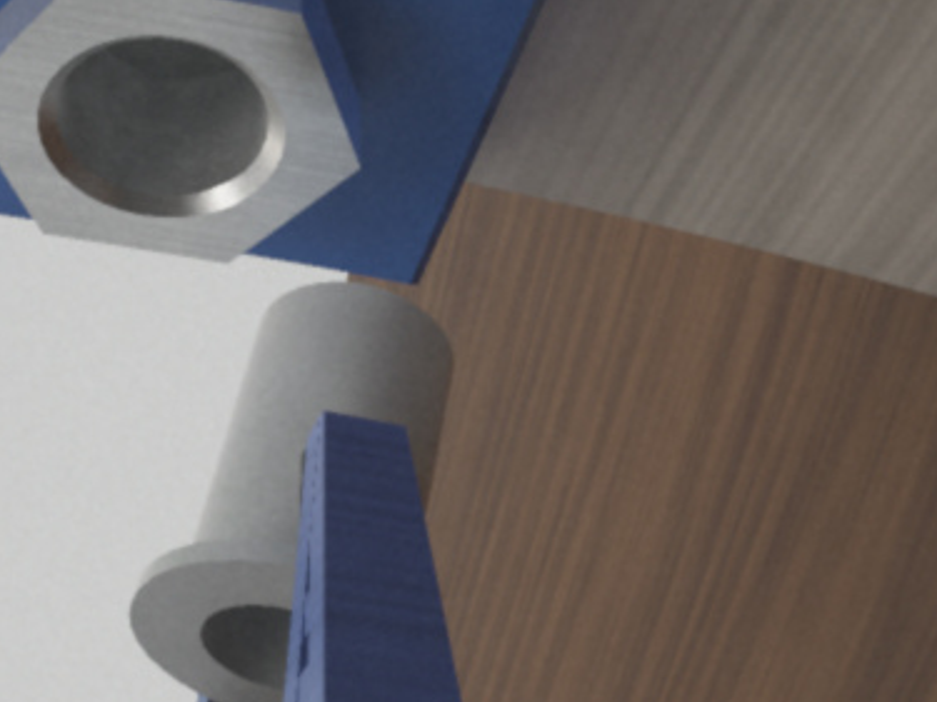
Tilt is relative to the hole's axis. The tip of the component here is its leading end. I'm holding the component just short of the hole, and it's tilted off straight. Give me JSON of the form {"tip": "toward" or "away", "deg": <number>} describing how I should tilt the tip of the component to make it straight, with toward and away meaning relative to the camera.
{"tip": "toward", "deg": 2}
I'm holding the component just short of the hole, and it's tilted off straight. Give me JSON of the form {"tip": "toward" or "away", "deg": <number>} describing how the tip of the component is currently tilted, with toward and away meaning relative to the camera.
{"tip": "away", "deg": 2}
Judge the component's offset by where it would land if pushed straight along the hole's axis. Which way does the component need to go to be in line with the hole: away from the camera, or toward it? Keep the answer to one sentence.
It needs to go toward the camera.
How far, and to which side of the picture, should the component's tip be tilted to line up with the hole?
10° to the left
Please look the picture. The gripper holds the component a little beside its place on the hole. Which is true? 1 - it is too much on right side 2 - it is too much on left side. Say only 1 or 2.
1
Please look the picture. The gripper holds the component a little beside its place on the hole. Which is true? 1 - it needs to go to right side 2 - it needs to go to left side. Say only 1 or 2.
2
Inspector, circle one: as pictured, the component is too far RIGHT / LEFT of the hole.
Right
